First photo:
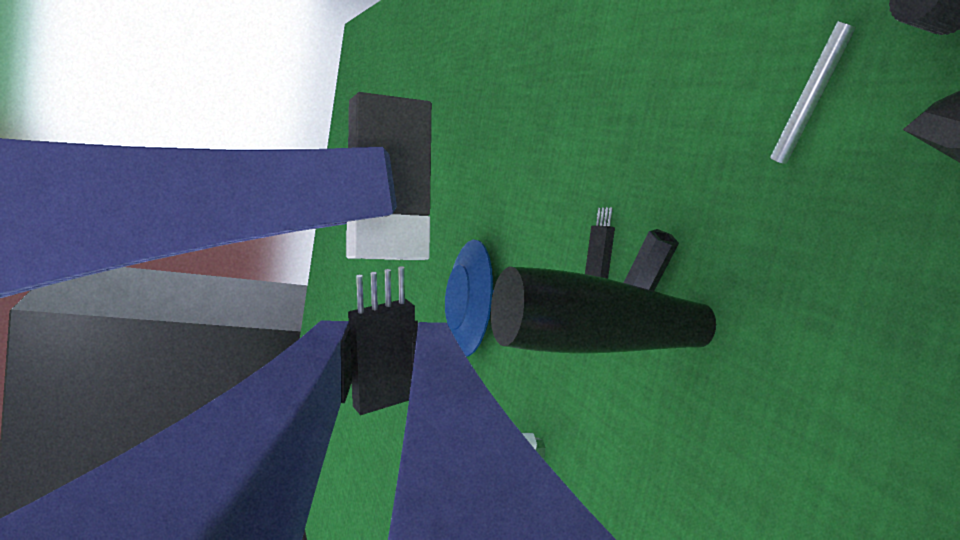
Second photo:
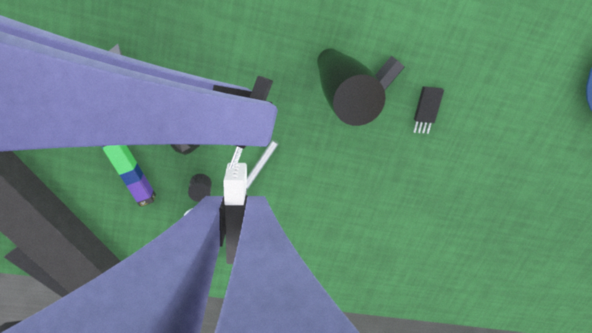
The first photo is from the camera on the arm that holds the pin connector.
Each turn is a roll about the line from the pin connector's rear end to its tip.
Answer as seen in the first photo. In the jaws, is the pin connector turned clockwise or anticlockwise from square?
anticlockwise
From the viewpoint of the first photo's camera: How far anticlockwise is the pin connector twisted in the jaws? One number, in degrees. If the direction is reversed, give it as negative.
30
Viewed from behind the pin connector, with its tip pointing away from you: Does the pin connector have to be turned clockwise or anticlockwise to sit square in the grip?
anticlockwise
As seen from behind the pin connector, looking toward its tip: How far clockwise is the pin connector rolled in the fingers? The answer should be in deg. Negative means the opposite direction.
30
